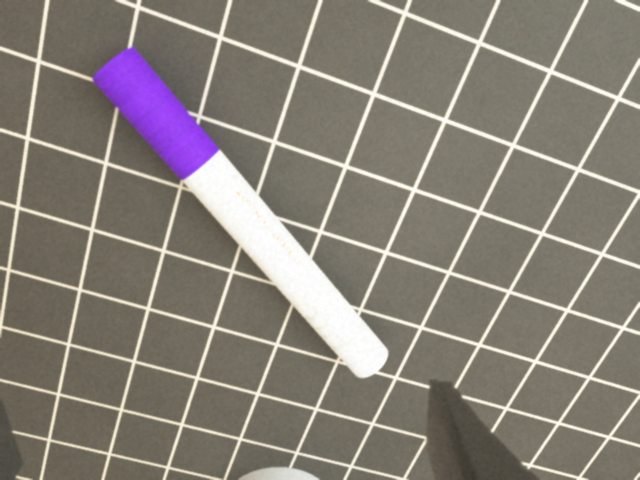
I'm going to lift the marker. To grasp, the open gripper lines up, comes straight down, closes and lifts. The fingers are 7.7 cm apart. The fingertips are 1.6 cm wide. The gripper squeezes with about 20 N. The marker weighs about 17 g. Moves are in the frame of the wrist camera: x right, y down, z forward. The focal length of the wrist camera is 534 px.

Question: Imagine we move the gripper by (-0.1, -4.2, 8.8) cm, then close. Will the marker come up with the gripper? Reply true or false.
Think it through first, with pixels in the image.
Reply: Open fingertips: (156, 221) and (375, 212)
Their height above the table: 0.6 cm
Way in: clear.
The fingers overlap it by 1.0 cm from their tips.
Width at the pads: 2.7 cm
Once gripped, the pads press on it head-on.
Weight: about 17 g
Center of mass: (257, 230), 0.5 cm horizontally from the middle of where it's gripped
The pads can hold that.
Answer: true

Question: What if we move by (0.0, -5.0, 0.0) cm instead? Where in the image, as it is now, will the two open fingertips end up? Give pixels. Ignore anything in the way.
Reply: (14, 162) and (426, 146)

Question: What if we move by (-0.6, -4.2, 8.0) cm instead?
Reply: (132, 221) and (361, 212)

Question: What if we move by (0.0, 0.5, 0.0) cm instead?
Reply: (14, 459) and (426, 440)
